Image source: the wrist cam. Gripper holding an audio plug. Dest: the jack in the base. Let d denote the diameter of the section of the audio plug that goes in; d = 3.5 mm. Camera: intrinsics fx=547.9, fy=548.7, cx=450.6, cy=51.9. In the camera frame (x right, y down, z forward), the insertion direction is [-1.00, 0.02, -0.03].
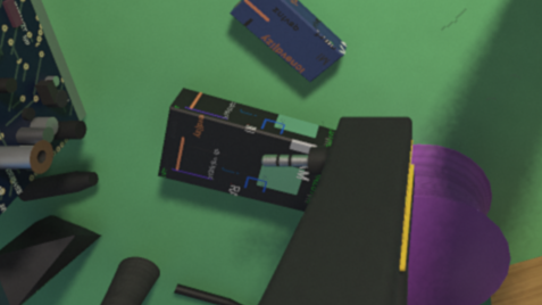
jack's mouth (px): x=41, y=156
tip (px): x=263, y=160
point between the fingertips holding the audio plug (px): x=378, y=153
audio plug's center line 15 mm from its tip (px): x=314, y=160
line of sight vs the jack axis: 55°
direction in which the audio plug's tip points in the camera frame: [-1.00, 0.00, 0.00]
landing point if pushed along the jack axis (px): x=48, y=165
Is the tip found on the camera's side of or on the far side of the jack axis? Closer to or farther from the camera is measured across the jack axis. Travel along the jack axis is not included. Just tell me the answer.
far side
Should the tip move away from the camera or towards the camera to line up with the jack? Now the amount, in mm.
towards, 3.3 mm
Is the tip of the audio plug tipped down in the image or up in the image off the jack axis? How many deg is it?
up, 1°
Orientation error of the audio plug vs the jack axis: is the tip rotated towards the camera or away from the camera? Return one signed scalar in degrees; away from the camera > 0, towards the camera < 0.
1
